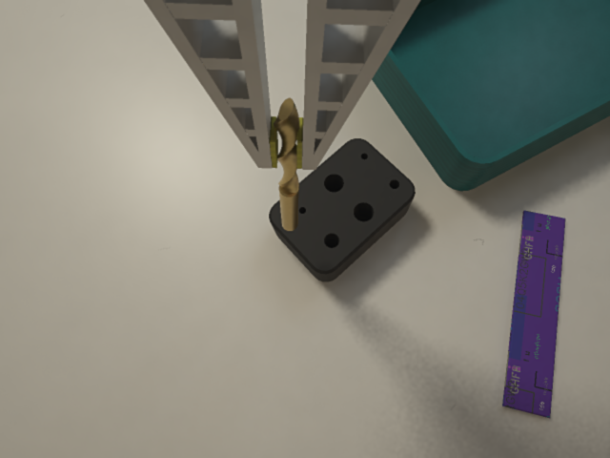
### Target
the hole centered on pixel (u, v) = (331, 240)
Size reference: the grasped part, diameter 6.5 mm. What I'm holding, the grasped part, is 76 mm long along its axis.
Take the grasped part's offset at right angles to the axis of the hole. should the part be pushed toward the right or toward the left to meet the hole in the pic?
toward the right
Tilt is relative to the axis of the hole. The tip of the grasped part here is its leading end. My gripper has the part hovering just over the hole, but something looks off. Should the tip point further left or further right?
Further right.
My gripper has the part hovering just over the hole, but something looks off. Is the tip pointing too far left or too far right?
Too far left.
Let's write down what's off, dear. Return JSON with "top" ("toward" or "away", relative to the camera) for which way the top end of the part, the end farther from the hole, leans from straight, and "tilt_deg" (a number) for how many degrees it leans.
{"top": "away", "tilt_deg": 2}
